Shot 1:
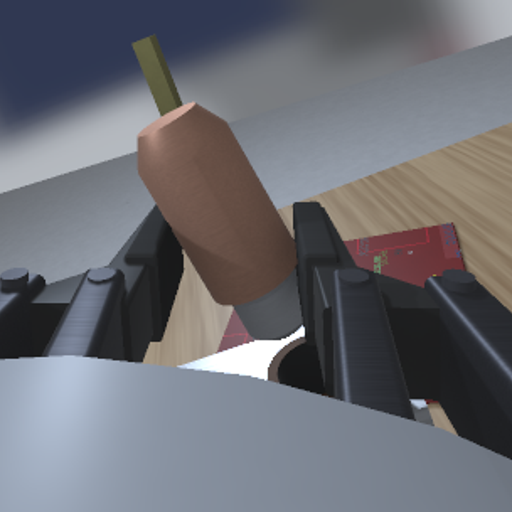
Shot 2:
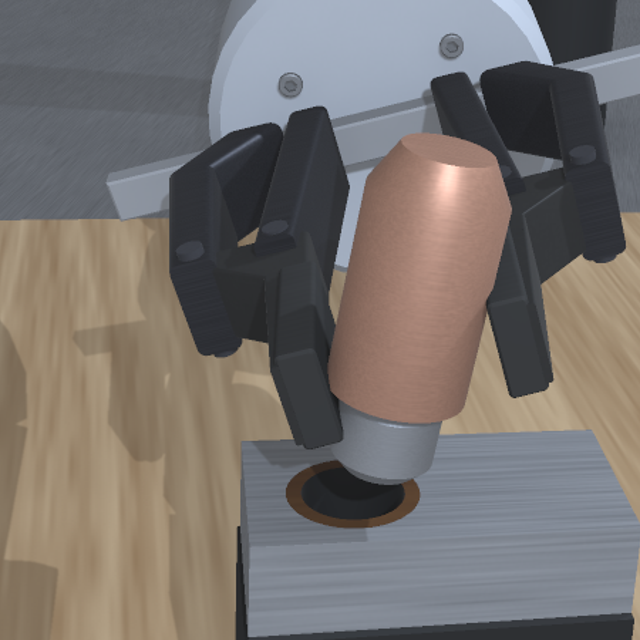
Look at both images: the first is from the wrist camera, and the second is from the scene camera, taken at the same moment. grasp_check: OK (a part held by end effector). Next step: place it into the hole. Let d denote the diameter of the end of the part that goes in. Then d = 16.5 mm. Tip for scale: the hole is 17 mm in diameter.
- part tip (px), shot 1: (284, 321)
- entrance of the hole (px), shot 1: (314, 366)
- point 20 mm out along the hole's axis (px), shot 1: (283, 286)
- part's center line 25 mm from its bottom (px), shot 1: (230, 230)
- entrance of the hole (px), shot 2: (353, 492)
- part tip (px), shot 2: (378, 465)
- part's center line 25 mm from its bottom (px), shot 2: (410, 325)
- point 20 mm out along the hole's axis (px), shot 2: (358, 383)
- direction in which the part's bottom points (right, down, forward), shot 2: [-0.24, 0.91, 0.33]
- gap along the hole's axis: 8.3 mm
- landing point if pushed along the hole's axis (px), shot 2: (376, 510)
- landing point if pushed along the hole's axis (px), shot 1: (296, 352)
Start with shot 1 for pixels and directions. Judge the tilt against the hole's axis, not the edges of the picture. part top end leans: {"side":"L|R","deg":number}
{"side":"L","deg":8.4}
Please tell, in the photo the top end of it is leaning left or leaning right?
left
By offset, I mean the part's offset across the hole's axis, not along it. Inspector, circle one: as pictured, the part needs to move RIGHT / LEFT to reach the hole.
Right
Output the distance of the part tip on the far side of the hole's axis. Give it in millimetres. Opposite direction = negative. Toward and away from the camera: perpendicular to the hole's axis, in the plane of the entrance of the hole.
6.1
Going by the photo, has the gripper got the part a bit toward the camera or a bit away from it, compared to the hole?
A bit away from the camera, 6.1 mm.
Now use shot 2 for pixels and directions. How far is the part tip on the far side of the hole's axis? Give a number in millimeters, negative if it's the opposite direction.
-5.5
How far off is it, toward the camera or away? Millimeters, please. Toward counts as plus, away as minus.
+5.5 mm
